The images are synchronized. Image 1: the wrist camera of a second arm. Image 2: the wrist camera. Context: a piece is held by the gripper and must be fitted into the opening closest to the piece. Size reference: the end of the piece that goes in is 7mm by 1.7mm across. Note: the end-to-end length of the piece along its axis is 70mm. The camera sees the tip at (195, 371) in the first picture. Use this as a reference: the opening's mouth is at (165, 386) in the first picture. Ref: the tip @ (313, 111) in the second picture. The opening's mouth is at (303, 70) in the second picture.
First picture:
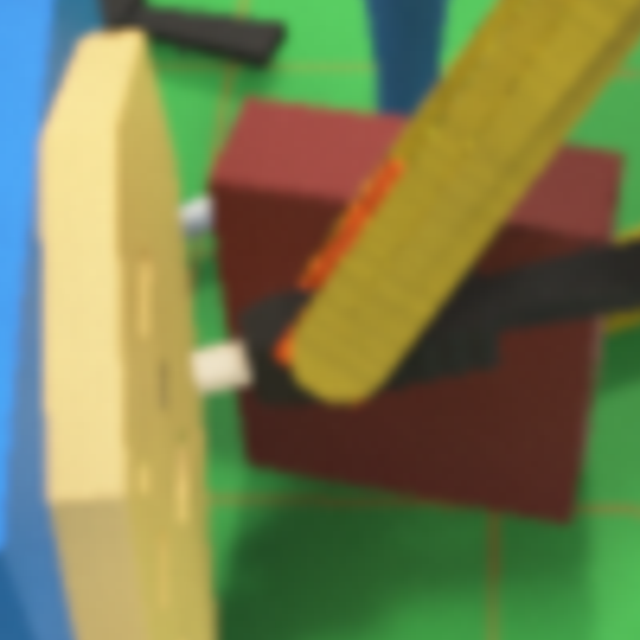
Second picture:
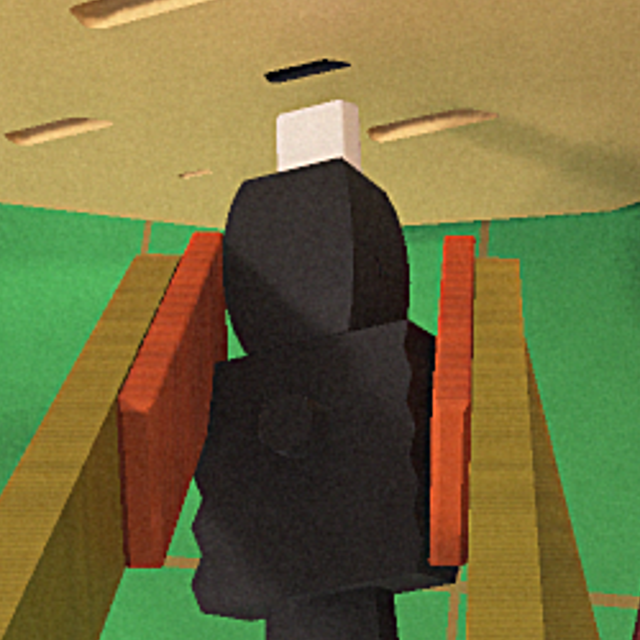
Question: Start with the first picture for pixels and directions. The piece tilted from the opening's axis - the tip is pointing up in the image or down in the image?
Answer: down

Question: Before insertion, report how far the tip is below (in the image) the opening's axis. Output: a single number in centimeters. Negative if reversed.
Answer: -0.15

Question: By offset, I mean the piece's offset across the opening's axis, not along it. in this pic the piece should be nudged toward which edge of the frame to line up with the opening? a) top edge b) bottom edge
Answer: b

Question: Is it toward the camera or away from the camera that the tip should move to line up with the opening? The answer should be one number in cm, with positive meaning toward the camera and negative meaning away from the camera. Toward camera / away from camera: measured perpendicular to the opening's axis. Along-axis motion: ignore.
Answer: 0.05
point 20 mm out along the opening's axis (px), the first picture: (328, 373)
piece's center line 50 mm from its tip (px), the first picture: (593, 282)
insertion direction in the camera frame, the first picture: [-1.00, 0.08, -0.06]
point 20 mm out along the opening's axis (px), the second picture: (299, 321)
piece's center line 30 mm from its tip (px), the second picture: (326, 502)
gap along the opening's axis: 0.39 cm
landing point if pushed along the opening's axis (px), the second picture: (314, 64)
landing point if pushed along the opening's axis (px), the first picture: (164, 374)

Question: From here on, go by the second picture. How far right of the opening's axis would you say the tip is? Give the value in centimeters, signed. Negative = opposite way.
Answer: 0.08
